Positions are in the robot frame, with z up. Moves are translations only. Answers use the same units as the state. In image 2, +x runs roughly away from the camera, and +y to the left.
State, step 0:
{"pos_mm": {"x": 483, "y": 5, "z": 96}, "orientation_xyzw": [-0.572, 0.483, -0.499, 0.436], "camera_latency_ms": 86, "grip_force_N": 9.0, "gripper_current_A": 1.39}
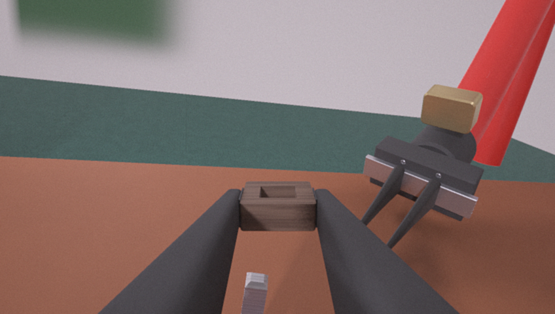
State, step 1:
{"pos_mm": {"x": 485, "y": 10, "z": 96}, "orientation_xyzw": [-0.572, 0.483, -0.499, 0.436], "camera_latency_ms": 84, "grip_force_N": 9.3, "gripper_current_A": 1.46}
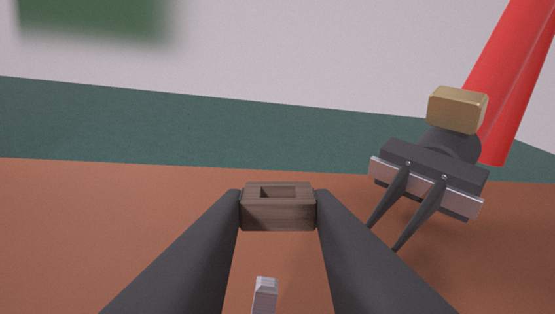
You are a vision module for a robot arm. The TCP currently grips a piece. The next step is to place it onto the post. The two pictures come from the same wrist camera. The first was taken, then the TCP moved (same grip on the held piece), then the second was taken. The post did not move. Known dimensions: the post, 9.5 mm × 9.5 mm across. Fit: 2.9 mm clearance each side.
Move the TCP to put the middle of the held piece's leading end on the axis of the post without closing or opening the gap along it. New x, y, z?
{"x": 473, "y": 10, "z": 96}
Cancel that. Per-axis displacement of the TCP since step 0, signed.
{"x": 2, "y": 5, "z": 0}
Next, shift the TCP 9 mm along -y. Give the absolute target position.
{"x": 485, "y": 1, "z": 96}
